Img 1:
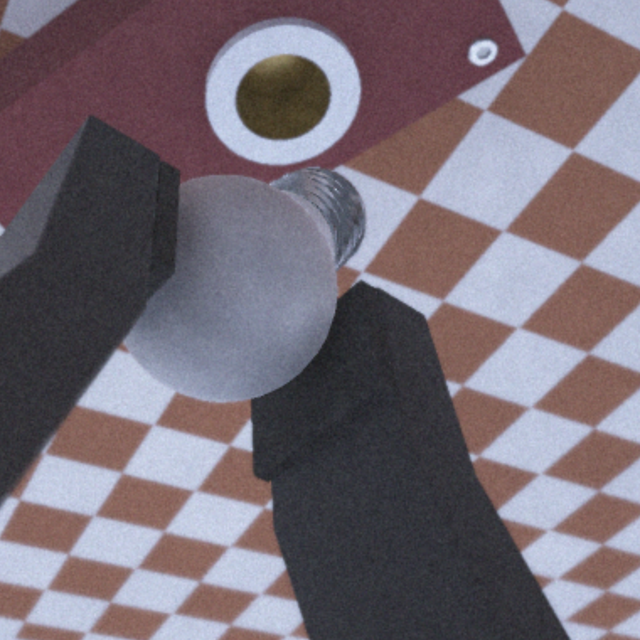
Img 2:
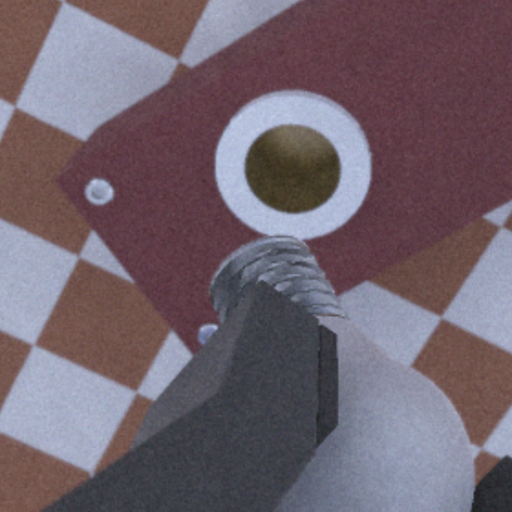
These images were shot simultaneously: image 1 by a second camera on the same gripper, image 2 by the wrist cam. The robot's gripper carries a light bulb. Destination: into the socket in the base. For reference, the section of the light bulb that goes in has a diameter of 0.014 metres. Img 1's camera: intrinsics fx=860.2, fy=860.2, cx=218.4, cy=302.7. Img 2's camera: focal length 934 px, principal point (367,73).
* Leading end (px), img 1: (318,216)
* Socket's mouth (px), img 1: (283,99)
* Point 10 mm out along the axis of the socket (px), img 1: (290,132)
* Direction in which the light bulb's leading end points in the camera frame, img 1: [0.43, -0.34, 0.83]
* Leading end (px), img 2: (259,272)
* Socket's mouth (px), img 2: (292,169)
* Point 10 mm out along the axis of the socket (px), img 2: (286,196)
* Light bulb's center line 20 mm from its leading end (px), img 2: (325,402)
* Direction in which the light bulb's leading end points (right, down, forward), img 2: [-0.45, -0.57, 0.69]
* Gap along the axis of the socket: 31.9 mm
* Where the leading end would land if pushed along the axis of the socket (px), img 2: (285,171)
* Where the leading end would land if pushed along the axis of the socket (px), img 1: (290,96)
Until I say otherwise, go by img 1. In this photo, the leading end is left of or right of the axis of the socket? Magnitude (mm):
1.3 mm right
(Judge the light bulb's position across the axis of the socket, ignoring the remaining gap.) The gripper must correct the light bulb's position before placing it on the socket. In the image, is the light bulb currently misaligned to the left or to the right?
To the right
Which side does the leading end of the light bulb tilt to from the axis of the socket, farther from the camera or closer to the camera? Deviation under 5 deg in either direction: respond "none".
Farther
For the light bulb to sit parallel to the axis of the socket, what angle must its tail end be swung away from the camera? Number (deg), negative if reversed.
27
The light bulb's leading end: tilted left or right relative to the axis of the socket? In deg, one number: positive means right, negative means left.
23
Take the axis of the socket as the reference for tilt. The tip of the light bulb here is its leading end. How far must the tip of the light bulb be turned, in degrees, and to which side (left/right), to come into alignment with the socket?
23 degrees, left
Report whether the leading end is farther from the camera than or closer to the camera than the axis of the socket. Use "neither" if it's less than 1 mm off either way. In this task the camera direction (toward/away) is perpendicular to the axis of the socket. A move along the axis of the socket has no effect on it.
neither
